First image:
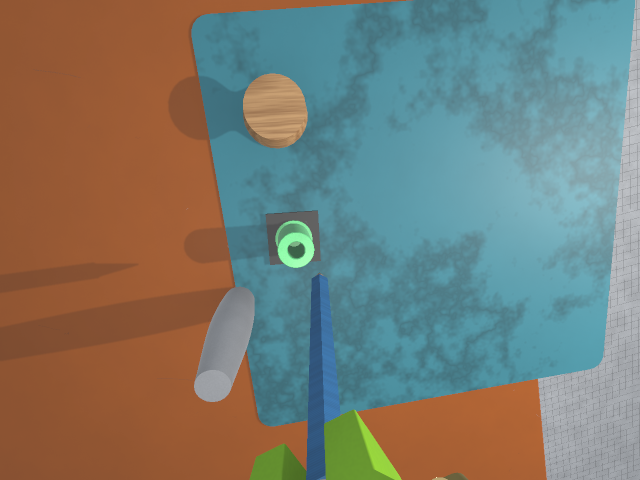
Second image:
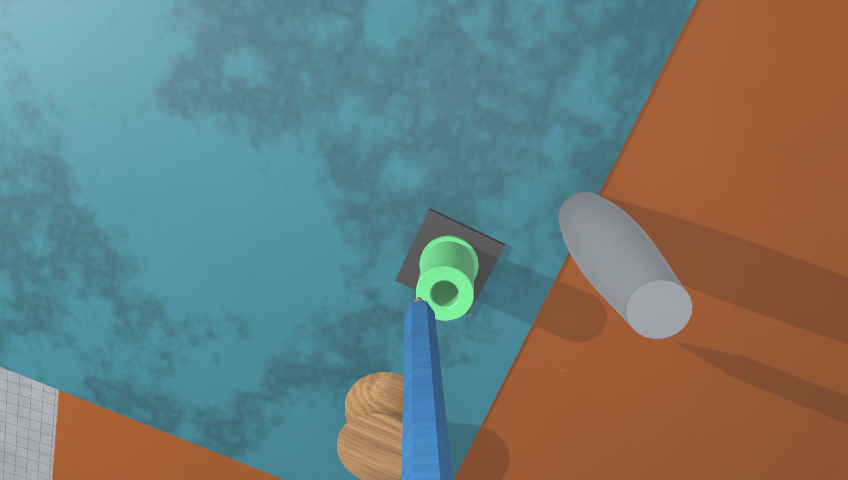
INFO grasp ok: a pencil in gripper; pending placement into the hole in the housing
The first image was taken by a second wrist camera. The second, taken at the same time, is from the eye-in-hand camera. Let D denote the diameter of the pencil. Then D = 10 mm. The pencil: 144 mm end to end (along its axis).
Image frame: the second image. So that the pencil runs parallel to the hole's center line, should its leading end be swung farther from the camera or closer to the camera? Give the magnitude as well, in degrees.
1.4° closer
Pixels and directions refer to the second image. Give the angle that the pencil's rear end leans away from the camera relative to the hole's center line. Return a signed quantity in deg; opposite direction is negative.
-1.4
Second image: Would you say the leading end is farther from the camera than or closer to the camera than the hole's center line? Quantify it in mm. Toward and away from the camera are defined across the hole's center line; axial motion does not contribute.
9.7 mm closer
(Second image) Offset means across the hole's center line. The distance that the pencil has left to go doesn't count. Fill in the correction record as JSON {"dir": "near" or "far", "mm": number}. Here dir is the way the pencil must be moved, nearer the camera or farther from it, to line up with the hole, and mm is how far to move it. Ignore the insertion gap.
{"dir": "far", "mm": 9.7}
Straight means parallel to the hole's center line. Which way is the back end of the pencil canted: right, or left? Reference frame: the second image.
It's canted right.
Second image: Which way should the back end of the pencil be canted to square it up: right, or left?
It should be canted left.
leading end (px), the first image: (319, 273)
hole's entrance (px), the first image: (296, 250)
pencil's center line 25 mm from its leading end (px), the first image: (320, 291)
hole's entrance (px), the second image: (444, 294)
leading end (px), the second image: (418, 298)
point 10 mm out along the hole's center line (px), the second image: (443, 303)
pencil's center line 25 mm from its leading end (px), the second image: (420, 327)
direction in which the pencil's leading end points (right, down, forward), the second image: [-0.02, -0.27, 0.96]
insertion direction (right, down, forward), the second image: [0.09, -0.27, 0.96]
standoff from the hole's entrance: 32.5 mm
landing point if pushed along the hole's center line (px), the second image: (426, 268)
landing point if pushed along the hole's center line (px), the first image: (314, 258)
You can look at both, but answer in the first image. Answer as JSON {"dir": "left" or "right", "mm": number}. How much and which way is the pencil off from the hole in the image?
{"dir": "right", "mm": 12.0}
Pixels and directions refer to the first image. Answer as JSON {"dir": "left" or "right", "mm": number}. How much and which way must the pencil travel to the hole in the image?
{"dir": "left", "mm": 12.0}
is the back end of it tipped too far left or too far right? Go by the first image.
left
